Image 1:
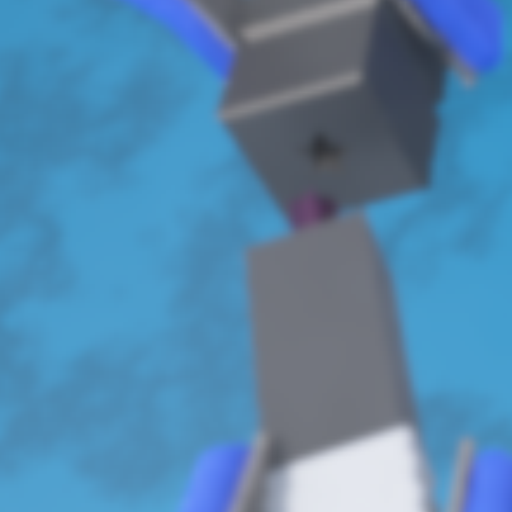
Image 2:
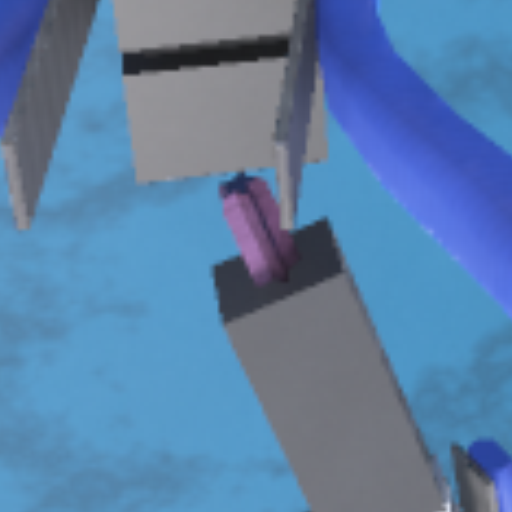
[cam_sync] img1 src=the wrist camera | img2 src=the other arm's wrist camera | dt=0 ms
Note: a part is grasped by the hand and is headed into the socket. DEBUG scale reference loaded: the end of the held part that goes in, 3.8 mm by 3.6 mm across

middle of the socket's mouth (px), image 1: [323, 155]
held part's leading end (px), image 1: [311, 204]
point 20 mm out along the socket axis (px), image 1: [285, 333]
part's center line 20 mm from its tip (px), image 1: [332, 358]
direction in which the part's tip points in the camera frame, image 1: [-0.19, -0.60, 0.77]
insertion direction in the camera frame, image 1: [0.04, -0.72, 0.69]
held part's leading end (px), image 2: [237, 184]
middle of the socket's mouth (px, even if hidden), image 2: [230, 117]
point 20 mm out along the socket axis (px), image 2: [252, 330]
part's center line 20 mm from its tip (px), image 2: [327, 383]
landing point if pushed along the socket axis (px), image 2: [230, 118]
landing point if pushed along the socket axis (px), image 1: [322, 154]
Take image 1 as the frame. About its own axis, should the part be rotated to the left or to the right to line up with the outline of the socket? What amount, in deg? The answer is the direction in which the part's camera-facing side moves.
6° left
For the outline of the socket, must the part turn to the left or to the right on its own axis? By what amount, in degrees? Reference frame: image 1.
6° left
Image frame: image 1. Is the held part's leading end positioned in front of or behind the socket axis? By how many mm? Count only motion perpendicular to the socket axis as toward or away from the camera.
0.1 mm in front
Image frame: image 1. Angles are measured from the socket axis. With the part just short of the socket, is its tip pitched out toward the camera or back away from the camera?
Back away from the camera
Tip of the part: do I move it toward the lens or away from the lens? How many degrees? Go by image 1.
Toward the lens, 12°
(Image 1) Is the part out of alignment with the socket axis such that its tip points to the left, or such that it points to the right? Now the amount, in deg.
11° left
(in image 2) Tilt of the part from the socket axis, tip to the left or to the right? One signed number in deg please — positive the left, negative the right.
15
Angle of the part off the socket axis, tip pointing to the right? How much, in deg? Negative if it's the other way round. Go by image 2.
-15
